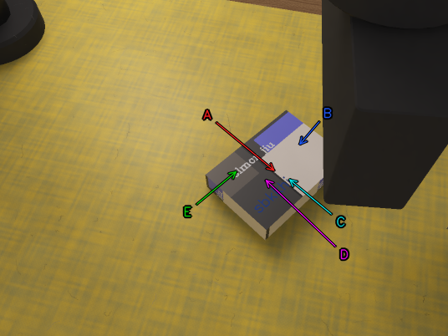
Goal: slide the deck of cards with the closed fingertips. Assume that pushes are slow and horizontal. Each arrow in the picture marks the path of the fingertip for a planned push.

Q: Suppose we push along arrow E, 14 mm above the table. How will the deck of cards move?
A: It slides, and turns clockwise by about 20° (seen from above).
